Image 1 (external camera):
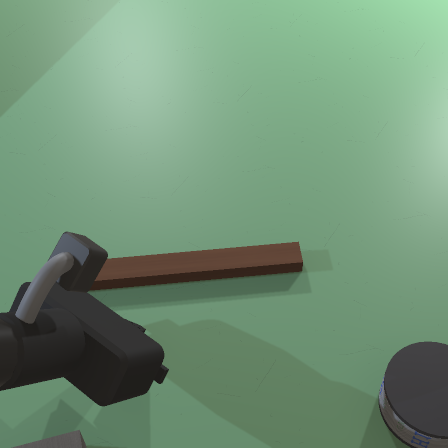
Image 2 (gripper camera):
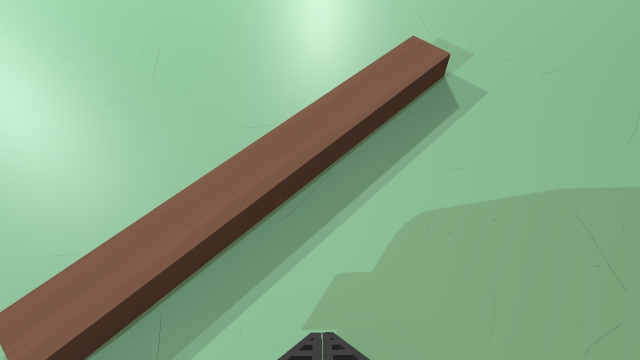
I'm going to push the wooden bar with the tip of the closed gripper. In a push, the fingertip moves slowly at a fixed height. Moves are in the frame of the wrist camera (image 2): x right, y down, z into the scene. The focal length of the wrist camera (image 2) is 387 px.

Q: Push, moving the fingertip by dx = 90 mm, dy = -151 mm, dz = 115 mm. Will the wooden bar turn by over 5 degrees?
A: No.

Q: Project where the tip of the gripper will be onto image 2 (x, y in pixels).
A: [463, 27]
